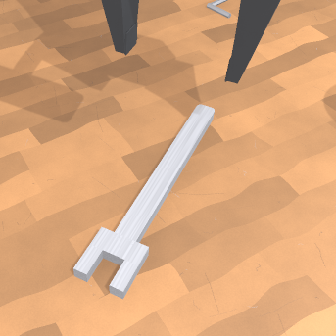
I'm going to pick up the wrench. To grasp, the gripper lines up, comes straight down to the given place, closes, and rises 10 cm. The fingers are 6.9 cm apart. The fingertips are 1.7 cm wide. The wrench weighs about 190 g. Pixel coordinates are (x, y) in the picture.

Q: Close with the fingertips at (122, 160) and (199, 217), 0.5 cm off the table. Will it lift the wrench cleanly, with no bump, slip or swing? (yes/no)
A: yes
